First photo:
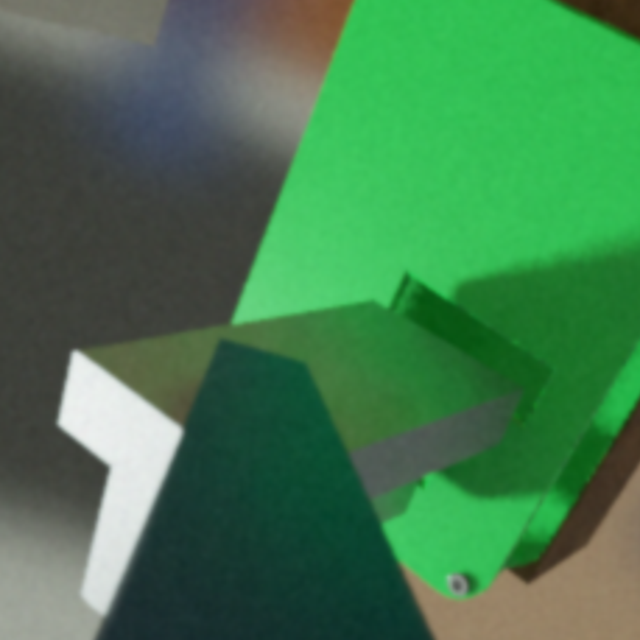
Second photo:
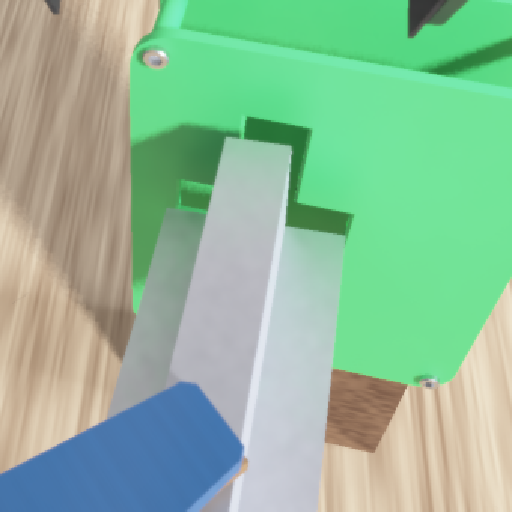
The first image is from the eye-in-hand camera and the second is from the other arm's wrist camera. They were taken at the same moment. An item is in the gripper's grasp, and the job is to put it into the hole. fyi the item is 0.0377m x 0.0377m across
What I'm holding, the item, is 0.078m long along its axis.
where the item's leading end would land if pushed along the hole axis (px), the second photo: (262,169)
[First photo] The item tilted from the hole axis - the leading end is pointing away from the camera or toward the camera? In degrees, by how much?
toward, 2 degrees
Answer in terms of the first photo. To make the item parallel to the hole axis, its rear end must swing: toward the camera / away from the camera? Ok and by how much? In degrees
toward, 2 degrees
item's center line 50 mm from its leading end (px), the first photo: (254,479)
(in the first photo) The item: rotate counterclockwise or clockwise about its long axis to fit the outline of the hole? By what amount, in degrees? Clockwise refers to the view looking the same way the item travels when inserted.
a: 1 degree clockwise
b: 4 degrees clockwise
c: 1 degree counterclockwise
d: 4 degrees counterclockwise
b
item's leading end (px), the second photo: (255,202)
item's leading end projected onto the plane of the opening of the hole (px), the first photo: (434,416)
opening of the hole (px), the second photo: (267,181)
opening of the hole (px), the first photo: (437,397)
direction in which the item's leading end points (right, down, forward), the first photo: [0.61, -0.22, 0.76]
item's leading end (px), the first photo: (413,423)
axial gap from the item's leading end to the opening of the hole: 8.8 mm
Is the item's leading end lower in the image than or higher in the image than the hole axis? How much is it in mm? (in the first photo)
lower, 3.6 mm
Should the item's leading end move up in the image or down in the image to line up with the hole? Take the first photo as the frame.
up
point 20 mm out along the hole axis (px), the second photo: (251,261)
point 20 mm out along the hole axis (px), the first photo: (386,412)
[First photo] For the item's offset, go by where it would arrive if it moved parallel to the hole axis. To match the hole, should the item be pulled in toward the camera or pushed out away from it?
Pulled in
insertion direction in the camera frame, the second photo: [0.21, -0.70, 0.68]
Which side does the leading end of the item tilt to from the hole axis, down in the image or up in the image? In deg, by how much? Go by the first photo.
up, 1 degree
